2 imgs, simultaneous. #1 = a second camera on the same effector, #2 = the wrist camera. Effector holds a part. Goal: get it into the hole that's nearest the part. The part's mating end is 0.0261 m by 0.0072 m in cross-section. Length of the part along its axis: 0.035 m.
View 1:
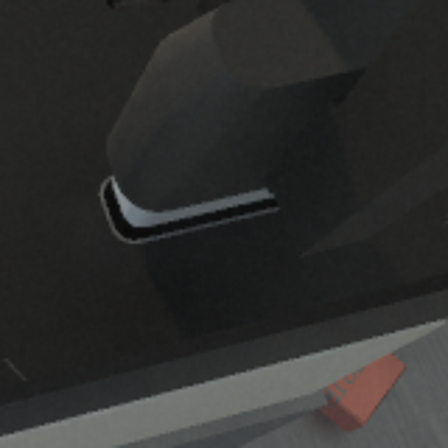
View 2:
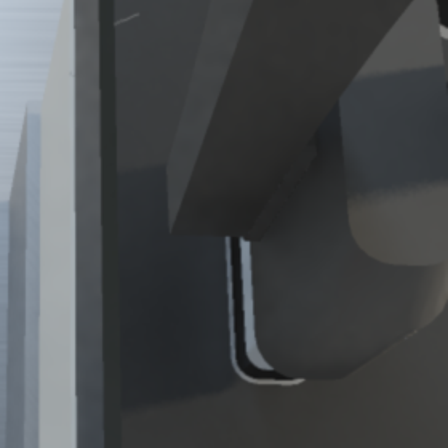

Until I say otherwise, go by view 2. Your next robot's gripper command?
It's lined up and straight, so push it straight in.
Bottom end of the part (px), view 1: [223, 177]
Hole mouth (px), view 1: [215, 188]
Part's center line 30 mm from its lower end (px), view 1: [332, 49]
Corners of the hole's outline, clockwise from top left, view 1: [98, 182], [305, 135], [331, 194], [120, 244]
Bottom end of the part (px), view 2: [274, 251]
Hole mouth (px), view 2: [266, 260]
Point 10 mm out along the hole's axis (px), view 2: [293, 229]
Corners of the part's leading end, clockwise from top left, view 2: [235, 138], [300, 140], [316, 371], [246, 369]
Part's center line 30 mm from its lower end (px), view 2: [373, 135]
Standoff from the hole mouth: 3.2 mm
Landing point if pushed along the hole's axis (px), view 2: [266, 260]
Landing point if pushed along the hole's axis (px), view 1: [215, 188]
